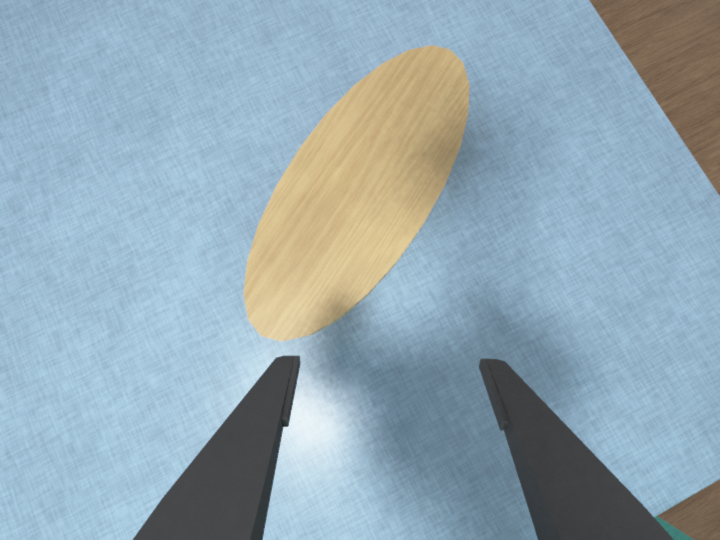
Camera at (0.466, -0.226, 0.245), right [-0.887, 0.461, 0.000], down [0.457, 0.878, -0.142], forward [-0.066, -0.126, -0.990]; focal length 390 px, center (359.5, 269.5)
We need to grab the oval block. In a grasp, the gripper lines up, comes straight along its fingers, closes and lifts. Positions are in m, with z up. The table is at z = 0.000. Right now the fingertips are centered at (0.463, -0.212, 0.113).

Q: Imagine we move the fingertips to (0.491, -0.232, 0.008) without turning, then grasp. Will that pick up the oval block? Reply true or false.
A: false

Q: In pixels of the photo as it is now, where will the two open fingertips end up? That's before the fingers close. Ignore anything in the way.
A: (270, 334) and (368, 336)

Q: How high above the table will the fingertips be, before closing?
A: 0.008 m

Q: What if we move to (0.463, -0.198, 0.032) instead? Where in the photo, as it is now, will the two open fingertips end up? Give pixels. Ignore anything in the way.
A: (334, 368) and (445, 370)

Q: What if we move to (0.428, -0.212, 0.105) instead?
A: (392, 310) and (558, 313)

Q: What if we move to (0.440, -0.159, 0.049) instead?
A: (412, 424) and (535, 426)

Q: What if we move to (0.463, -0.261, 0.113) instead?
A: (237, 230) and (408, 232)
